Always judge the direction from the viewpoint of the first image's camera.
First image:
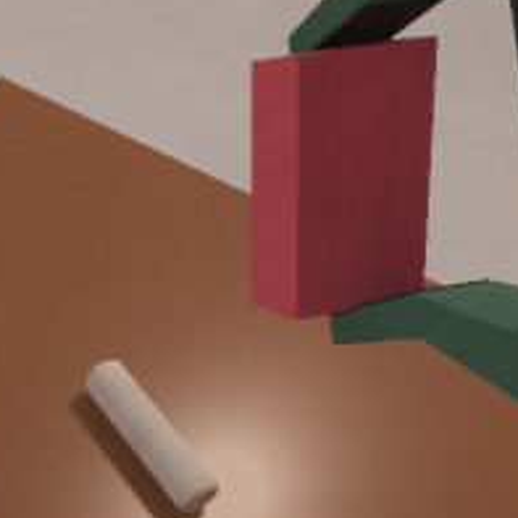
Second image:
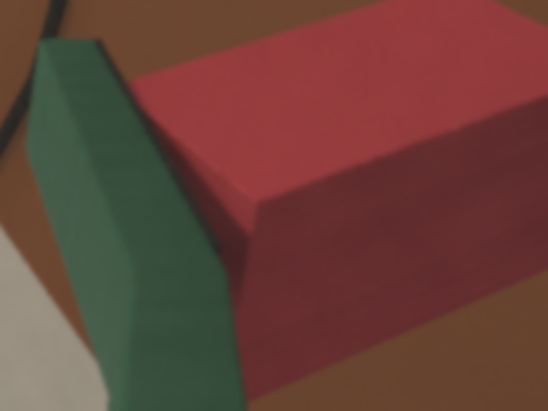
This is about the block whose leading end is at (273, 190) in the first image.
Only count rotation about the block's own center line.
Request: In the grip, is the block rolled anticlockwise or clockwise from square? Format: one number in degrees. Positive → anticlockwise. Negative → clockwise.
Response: -19.4
